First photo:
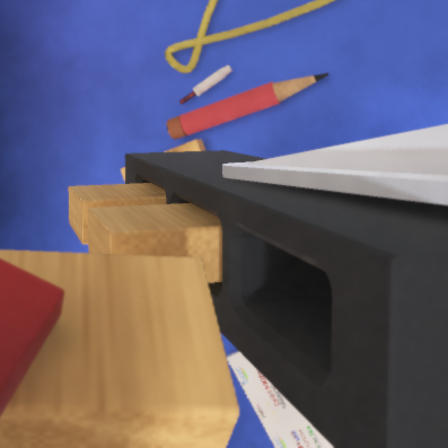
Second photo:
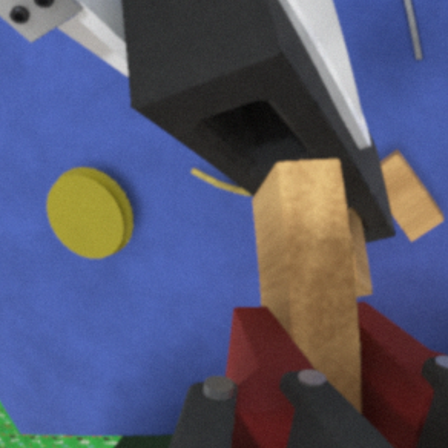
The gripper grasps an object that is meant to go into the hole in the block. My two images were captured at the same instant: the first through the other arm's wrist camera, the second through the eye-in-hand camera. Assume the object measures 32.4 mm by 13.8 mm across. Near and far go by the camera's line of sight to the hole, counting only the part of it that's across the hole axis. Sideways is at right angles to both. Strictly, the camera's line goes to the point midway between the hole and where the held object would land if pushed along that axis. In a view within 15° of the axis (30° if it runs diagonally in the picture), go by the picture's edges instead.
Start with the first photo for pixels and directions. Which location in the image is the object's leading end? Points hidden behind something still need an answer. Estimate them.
(210, 347)

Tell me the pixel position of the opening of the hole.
(270, 292)

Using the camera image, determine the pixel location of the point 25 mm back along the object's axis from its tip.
(71, 343)

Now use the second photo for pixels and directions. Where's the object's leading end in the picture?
(291, 181)

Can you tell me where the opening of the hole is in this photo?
(259, 143)

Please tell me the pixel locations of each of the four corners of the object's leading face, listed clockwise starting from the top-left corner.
(276, 161), (341, 158), (303, 197), (251, 200)

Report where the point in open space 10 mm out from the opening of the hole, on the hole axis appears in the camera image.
(265, 180)

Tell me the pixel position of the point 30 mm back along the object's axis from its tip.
(304, 315)

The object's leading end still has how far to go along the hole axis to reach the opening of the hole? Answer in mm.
13.9 mm

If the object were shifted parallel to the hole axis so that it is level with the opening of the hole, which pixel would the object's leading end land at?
(281, 127)

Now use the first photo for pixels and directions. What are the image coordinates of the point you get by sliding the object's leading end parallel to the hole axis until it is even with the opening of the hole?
(282, 340)

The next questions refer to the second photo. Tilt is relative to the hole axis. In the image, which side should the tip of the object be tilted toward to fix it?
Left

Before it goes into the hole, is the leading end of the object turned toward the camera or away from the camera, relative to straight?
toward

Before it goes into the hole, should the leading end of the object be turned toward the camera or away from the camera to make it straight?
away

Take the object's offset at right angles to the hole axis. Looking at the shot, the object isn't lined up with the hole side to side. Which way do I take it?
Left

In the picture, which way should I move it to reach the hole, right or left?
left

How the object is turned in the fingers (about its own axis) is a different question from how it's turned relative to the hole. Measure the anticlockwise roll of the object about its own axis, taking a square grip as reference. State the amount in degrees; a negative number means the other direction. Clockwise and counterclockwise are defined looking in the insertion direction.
8.5

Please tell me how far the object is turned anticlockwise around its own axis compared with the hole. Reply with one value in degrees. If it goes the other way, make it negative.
-30.5

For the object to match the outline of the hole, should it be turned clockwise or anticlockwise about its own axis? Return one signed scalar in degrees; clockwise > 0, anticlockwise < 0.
-30.5

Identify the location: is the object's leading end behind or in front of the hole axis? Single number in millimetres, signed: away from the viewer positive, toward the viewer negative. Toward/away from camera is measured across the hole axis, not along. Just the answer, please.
-6.3

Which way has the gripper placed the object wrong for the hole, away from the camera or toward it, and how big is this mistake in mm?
Toward the camera, 6.3 mm.
